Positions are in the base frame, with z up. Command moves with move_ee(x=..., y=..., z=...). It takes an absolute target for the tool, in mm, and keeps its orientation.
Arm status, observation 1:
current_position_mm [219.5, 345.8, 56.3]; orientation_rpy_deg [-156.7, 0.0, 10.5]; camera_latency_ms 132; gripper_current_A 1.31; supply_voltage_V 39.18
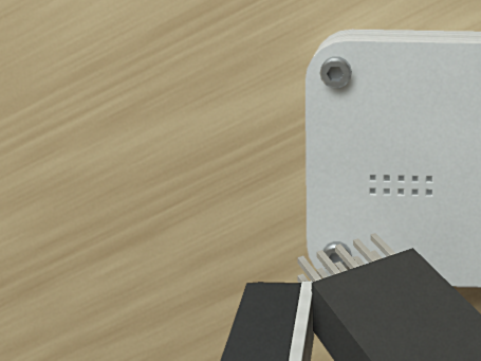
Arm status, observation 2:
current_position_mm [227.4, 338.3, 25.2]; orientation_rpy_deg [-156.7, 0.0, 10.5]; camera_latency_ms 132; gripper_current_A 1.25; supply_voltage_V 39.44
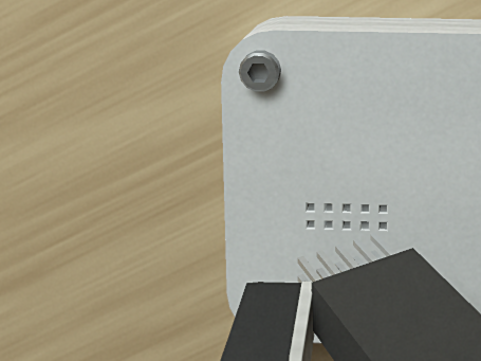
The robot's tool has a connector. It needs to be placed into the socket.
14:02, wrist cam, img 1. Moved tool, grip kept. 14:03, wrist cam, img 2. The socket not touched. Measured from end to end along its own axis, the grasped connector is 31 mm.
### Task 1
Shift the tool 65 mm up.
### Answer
move_ee(x=227.4, y=338.3, z=90.2)
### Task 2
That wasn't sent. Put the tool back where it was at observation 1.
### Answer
move_ee(x=219.5, y=345.8, z=56.3)
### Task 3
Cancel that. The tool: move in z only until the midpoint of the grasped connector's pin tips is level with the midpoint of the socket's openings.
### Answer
move_ee(x=227.4, y=338.3, z=14.3)
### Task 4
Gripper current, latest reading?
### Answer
1.25 A
